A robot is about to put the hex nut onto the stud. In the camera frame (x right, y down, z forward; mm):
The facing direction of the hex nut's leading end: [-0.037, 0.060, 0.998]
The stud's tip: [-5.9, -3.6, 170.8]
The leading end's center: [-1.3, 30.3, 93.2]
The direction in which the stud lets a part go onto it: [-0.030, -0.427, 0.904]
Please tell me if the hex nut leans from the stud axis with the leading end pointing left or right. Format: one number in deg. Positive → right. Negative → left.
-1
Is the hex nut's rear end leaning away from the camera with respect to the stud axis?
No
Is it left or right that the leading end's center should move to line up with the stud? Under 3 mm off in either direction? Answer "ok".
ok
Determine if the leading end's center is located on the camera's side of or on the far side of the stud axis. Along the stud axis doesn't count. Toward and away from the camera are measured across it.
Camera's side
